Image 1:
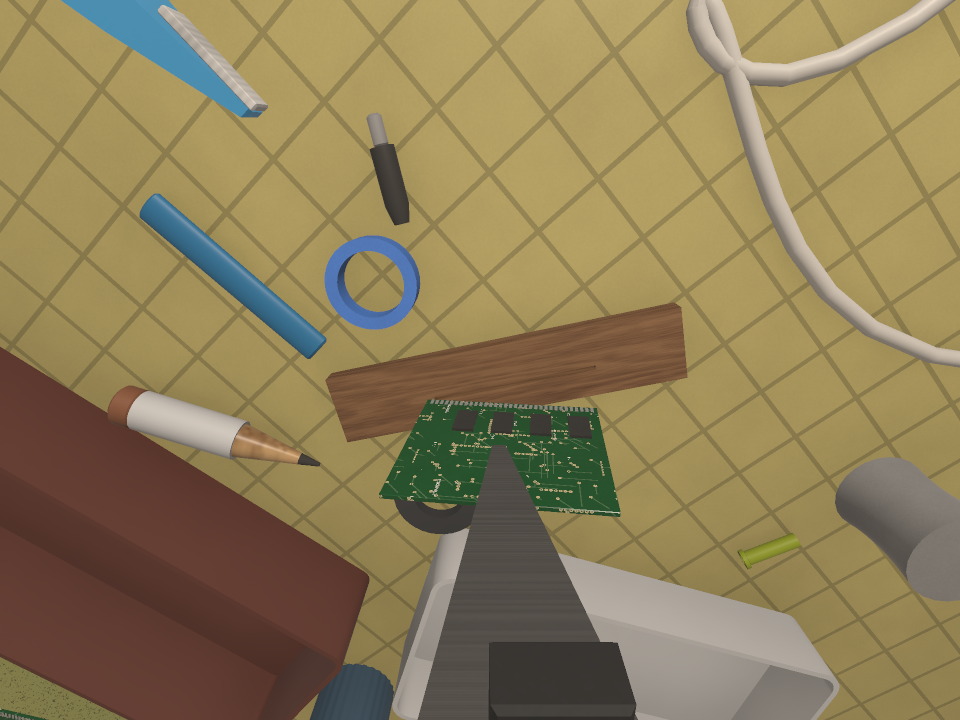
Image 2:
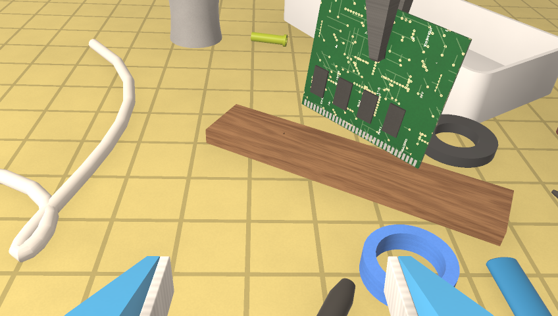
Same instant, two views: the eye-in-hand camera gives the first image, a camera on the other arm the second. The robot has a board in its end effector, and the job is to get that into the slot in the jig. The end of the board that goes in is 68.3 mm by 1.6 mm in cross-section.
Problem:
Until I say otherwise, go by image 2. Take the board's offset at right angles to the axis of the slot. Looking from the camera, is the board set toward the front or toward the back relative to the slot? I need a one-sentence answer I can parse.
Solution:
It is set toward the back.

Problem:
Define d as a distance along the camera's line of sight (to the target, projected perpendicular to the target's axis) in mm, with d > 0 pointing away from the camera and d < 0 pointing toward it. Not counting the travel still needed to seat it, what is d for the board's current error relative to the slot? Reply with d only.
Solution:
4.3

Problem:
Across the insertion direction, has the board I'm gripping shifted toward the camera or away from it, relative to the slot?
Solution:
It has shifted away from the camera.

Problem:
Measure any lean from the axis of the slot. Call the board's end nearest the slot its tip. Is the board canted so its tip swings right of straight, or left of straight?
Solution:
Left

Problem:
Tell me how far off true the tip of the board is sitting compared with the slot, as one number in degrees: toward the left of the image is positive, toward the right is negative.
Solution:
5.2°

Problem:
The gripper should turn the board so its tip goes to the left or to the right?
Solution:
So the tip goes to the right.

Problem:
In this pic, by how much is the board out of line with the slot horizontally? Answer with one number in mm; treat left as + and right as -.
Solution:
-4.0 mm

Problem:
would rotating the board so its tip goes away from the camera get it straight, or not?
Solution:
no

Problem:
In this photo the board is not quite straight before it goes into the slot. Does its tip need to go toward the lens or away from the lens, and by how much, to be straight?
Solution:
Toward the lens, 1.5°

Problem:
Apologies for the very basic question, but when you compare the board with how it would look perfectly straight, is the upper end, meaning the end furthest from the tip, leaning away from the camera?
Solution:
No

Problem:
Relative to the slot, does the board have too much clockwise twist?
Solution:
Yes.

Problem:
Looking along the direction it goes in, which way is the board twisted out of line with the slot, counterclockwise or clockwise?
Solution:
It's twisted 12.8° clockwise out of line.
